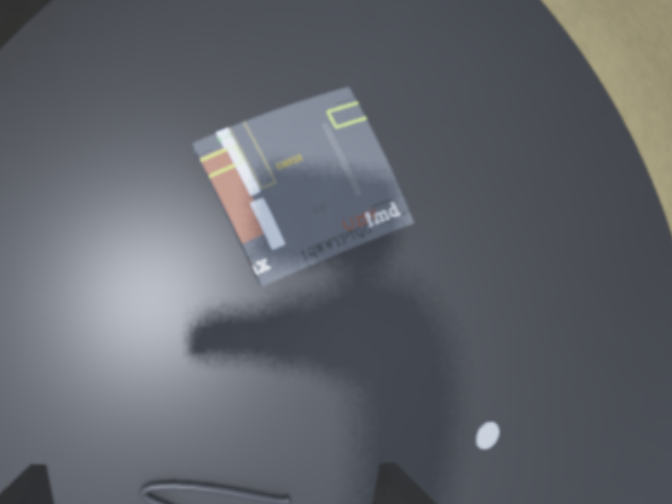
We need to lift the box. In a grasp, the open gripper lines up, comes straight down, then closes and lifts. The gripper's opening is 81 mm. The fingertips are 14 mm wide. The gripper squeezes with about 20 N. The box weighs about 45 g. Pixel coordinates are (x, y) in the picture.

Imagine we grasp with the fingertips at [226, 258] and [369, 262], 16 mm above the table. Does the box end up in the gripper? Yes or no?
No
